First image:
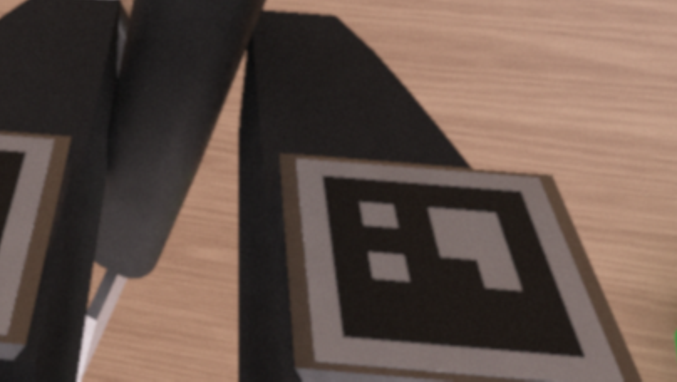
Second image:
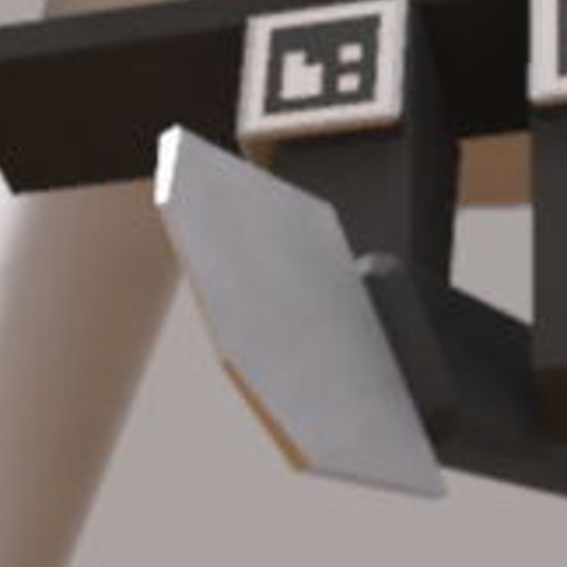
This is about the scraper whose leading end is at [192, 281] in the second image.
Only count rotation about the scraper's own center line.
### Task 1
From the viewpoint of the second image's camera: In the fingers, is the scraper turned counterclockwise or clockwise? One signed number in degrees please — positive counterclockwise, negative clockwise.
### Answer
19
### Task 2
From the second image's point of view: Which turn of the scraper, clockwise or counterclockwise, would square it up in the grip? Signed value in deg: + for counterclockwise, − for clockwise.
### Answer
-19
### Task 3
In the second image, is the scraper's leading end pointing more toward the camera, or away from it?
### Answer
Toward
